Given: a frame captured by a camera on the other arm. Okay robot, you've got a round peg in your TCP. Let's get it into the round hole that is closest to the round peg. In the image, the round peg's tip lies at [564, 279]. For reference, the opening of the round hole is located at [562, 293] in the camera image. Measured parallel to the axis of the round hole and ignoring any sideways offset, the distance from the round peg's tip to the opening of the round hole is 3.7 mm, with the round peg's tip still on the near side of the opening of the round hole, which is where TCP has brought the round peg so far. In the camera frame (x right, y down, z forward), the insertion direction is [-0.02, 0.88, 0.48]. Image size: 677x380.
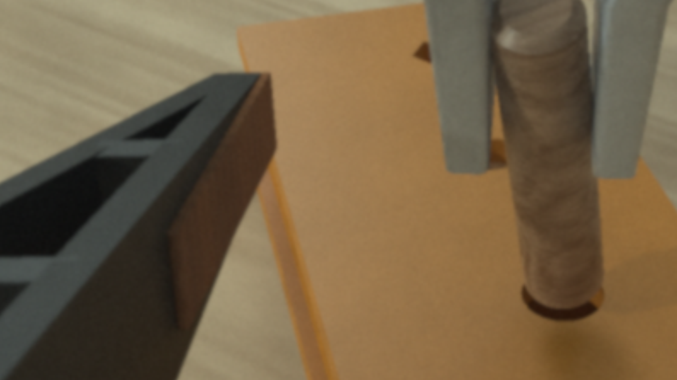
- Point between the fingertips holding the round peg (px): [541, 121]
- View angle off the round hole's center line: 50.3°
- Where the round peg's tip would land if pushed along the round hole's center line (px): [563, 304]
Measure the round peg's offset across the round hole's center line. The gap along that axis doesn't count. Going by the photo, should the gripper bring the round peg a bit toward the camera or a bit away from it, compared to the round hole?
A bit away from the camera, 1.9 mm.
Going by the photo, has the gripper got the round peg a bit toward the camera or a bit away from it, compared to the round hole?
A bit toward the camera, 1.9 mm.
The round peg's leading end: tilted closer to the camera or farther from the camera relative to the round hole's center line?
Farther
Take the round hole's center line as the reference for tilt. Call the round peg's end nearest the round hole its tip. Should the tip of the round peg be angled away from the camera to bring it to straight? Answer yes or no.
no
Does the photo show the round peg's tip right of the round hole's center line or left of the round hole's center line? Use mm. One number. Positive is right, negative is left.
0.1
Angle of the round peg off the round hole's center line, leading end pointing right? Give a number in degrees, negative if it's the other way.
4.7
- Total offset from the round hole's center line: 1.9 mm
